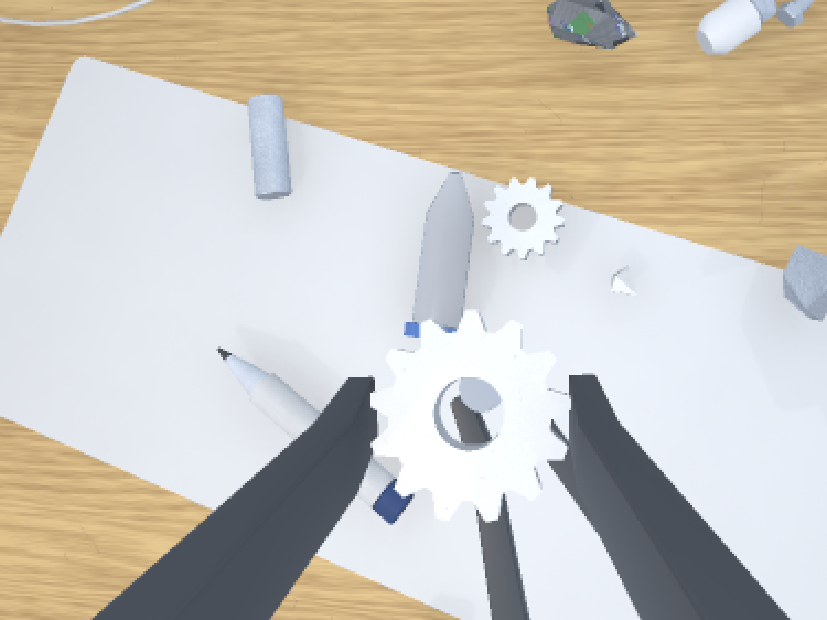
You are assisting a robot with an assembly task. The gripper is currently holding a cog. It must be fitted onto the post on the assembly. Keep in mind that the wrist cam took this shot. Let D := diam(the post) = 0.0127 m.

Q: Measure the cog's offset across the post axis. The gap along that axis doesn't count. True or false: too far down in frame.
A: True

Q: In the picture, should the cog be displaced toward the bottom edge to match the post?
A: No
